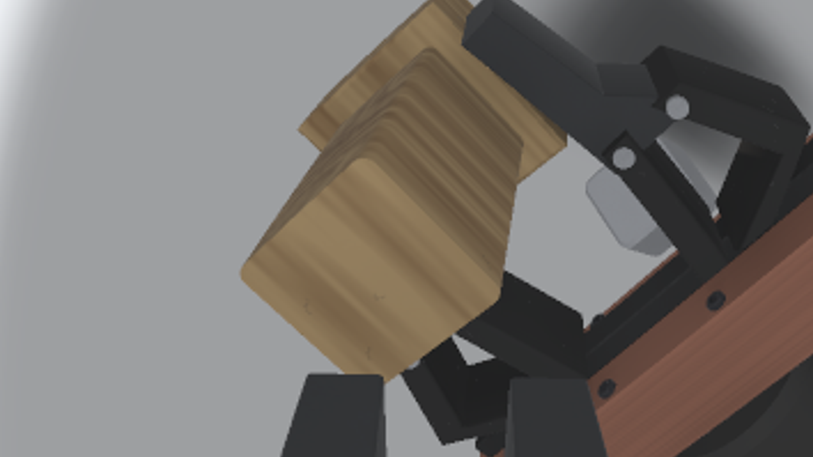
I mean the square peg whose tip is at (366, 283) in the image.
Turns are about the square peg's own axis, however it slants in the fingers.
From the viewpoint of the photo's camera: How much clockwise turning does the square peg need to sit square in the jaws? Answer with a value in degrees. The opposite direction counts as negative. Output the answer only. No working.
-6
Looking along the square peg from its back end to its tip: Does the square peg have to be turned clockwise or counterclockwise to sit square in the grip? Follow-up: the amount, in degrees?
clockwise, 6°
